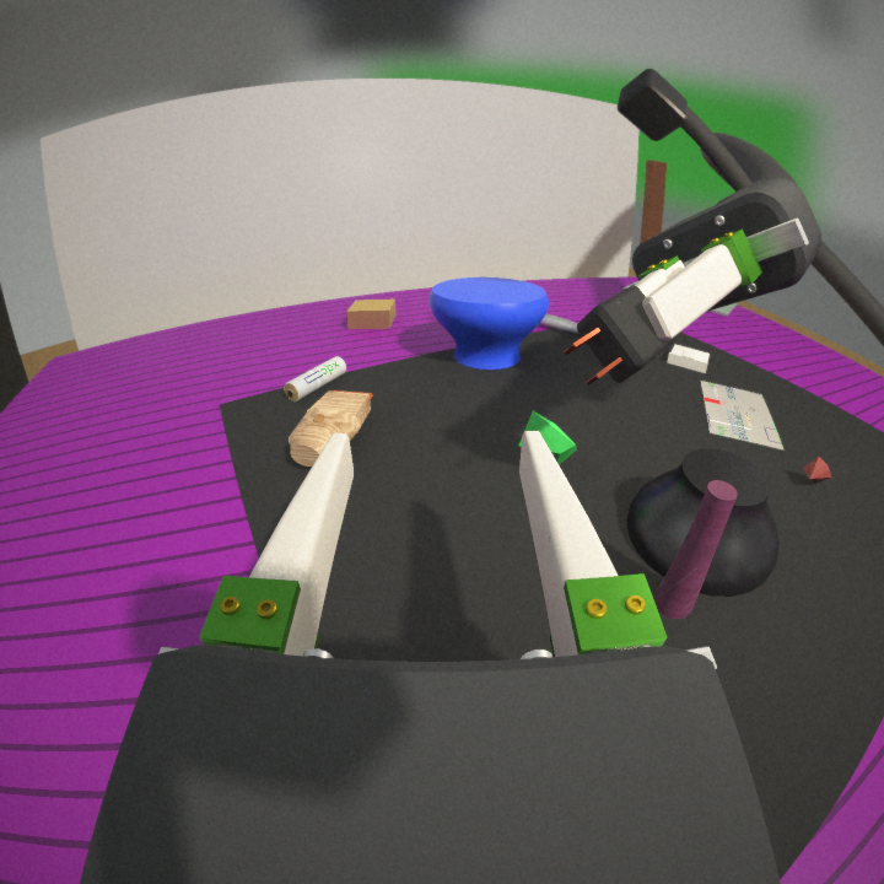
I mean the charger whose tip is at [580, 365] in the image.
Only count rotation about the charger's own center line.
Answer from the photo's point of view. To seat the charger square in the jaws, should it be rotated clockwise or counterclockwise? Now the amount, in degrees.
clockwise, 16 degrees
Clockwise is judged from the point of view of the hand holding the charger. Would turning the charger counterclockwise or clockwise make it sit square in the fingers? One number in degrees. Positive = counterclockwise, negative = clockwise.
+16
